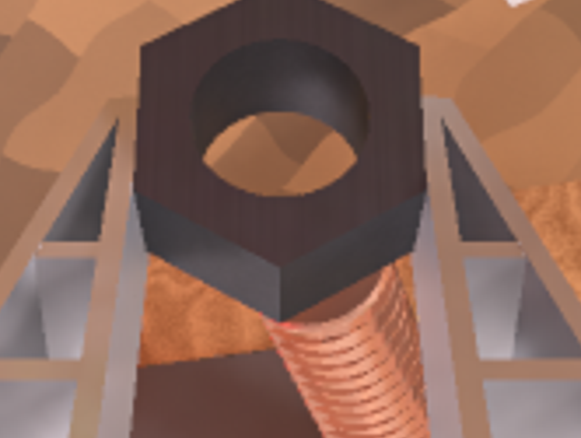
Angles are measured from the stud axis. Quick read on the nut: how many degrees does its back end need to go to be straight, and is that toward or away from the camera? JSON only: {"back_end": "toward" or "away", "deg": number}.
{"back_end": "away", "deg": 18.5}
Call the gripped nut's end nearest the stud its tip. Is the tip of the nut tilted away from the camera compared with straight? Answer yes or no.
yes
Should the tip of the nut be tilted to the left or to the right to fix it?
The tip should be tilted to the right.
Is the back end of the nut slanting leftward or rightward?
It slants rightward.
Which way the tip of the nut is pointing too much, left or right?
It points too much to the left.
